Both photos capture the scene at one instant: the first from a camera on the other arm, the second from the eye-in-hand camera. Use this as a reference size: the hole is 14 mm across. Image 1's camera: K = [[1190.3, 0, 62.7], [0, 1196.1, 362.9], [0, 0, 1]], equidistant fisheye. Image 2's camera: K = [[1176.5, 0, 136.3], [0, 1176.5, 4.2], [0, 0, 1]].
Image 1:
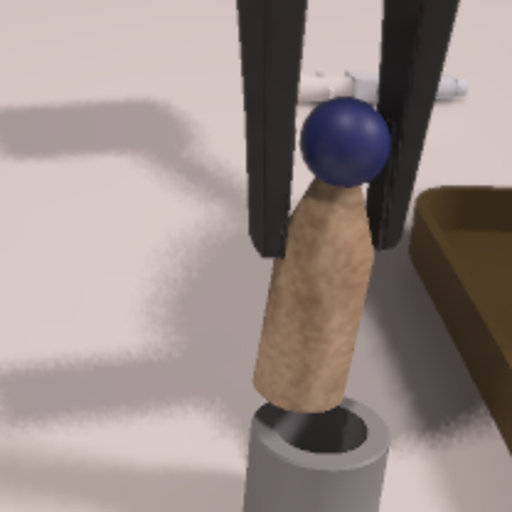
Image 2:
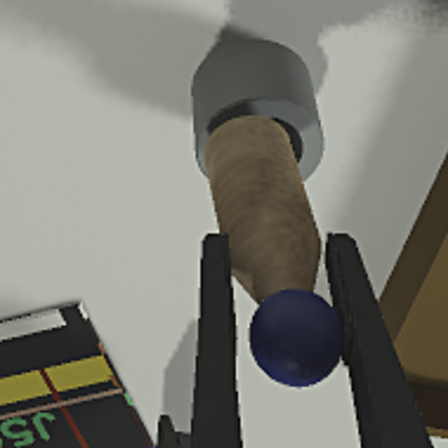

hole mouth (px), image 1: (321, 427)
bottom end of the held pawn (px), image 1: (297, 390)
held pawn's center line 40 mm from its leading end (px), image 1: (347, 128)
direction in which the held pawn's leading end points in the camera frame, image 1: [-0.08, 0.87, 0.48]
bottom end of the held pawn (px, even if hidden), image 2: (246, 148)
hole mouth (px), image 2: (259, 150)
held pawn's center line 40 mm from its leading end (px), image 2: (299, 348)
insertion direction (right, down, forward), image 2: [0.00, -0.54, 0.84]
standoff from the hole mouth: 4.3 mm
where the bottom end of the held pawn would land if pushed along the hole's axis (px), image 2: (244, 131)
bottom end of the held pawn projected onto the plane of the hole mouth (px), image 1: (294, 415)

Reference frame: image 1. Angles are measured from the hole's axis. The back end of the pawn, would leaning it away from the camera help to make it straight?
No

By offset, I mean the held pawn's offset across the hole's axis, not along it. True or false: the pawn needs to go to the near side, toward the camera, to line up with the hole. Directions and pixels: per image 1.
True

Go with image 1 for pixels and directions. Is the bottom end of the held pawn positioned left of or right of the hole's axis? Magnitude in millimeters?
left, 4.1 mm

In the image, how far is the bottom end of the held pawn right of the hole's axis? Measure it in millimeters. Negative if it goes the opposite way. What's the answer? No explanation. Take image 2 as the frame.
-2.1

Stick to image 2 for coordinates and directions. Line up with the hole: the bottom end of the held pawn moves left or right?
right
